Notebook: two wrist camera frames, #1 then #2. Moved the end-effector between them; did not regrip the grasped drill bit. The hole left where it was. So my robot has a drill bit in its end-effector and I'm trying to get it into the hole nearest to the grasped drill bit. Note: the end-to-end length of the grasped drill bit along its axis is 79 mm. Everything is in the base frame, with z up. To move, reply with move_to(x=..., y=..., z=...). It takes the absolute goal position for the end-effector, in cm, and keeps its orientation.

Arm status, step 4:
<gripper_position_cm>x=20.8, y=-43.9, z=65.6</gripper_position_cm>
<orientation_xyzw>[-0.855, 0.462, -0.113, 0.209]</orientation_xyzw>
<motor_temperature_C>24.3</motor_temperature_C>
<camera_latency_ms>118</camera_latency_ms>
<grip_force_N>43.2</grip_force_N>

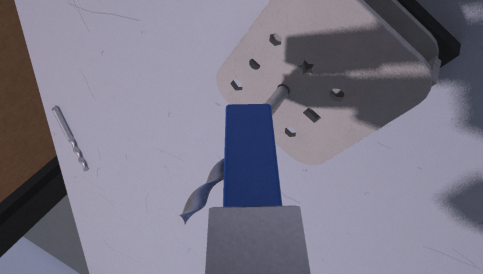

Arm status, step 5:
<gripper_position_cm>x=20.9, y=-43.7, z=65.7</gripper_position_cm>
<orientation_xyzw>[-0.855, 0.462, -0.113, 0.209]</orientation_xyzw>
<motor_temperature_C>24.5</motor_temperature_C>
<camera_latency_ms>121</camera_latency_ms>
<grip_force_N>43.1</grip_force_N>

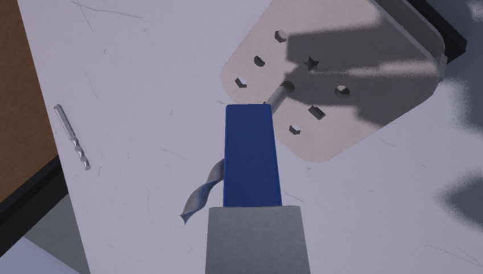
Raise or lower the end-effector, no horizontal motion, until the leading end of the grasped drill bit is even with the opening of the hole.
move_to(x=20.9, y=-43.7, z=65.6)
